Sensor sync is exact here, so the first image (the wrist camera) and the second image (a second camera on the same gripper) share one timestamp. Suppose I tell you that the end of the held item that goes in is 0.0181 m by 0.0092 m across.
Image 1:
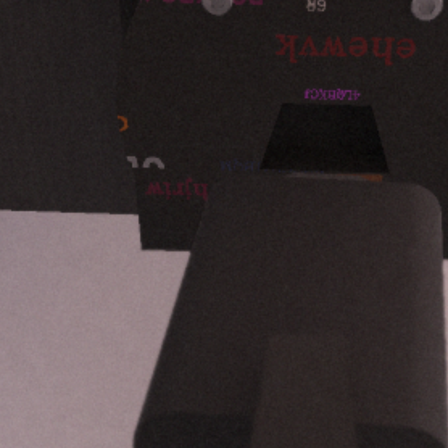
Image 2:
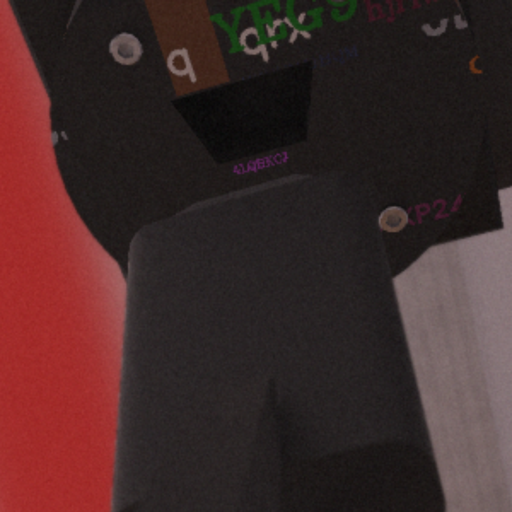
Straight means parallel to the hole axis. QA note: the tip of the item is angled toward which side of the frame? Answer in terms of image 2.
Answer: Left
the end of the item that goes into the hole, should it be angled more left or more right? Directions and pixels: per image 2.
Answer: right
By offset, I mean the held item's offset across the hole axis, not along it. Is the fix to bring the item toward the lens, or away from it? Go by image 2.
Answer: Toward the lens, 2.3 mm.
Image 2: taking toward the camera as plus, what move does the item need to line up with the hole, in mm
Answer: +2.3 mm
